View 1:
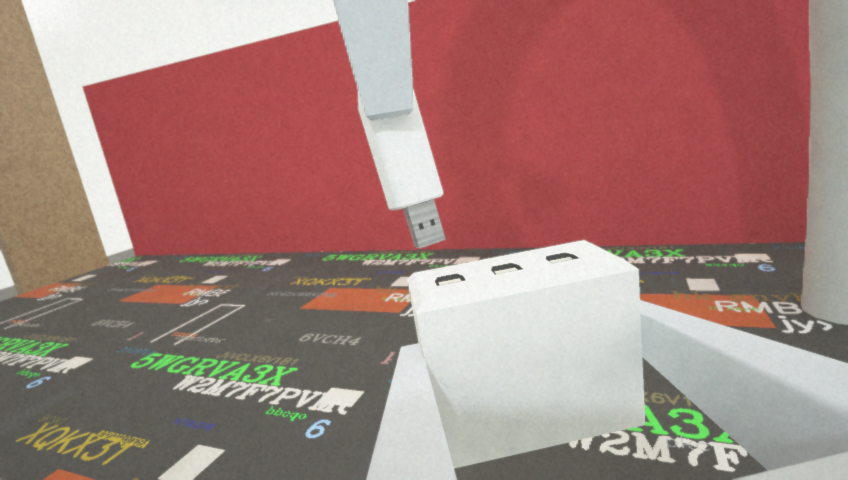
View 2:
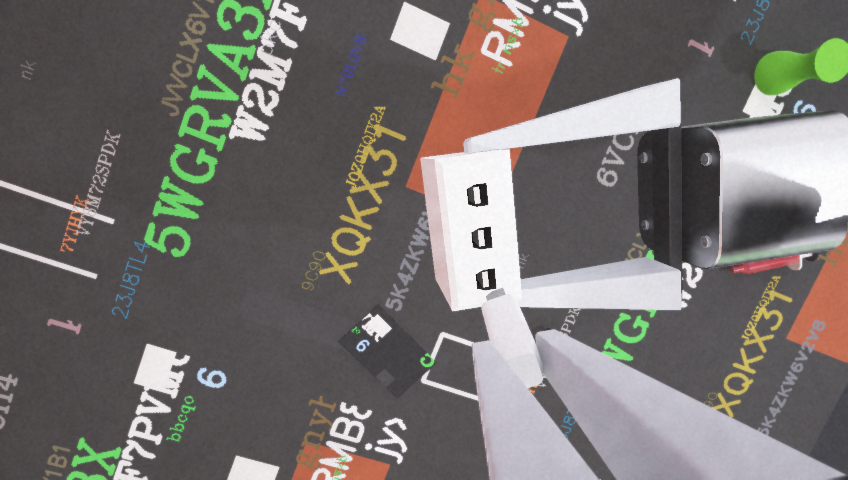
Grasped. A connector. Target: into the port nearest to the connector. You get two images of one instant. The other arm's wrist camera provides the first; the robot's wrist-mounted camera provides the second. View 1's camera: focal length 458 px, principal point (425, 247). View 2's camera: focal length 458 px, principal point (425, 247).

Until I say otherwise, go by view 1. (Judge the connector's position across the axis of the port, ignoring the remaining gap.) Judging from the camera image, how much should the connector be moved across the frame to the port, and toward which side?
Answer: 4.3 mm toward the right
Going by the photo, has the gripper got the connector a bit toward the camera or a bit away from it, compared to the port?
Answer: A bit toward the camera, 1.2 mm.
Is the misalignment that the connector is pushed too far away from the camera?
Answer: No
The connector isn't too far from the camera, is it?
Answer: No, it isn't.
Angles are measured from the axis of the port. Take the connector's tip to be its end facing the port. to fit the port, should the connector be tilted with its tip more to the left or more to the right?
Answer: left
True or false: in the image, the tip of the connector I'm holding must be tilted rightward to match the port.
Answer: False
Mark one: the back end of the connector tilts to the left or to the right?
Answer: left
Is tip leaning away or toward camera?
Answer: toward
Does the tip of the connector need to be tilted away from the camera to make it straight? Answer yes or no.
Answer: yes
